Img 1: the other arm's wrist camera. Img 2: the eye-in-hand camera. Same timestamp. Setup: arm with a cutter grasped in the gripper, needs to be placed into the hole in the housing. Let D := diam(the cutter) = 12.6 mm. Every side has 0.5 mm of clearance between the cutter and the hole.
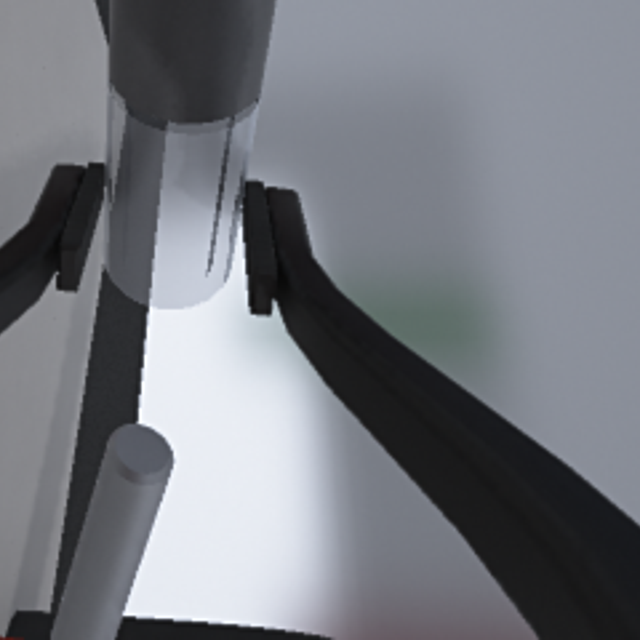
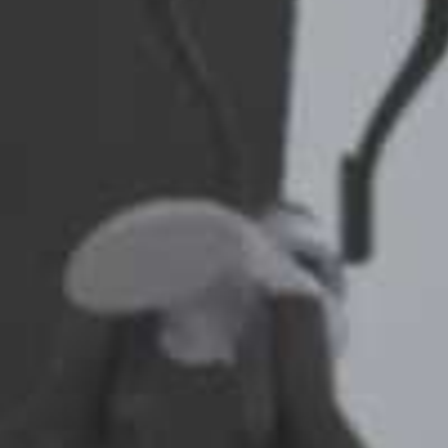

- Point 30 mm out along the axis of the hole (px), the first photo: (156, 367)
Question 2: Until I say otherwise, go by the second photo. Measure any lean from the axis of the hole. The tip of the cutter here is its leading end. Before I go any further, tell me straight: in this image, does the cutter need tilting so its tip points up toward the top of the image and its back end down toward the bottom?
Yes
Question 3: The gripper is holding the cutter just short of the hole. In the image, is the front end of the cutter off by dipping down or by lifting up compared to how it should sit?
down
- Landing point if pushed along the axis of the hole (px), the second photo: (291, 270)
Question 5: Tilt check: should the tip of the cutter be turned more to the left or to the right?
left
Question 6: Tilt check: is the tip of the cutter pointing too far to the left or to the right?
right
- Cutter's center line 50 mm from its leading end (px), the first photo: (86, 623)
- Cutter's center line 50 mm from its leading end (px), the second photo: (277, 316)
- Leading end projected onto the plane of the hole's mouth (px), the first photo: (158, 268)
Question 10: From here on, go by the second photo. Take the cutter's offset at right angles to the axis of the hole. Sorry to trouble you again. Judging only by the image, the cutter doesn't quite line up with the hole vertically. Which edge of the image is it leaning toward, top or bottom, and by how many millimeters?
Top, 3.0 mm
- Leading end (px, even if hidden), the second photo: (310, 331)
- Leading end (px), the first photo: (142, 448)
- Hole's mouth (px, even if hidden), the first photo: (167, 253)
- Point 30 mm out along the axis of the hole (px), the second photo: (307, 320)
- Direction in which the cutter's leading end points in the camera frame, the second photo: [0.20, 0.27, 0.94]
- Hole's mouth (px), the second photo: (296, 286)
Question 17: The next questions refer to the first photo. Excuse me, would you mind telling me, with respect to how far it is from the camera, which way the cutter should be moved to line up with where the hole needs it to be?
Farther from the camera
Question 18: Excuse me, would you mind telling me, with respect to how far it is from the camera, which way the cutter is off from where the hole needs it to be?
Too near the camera
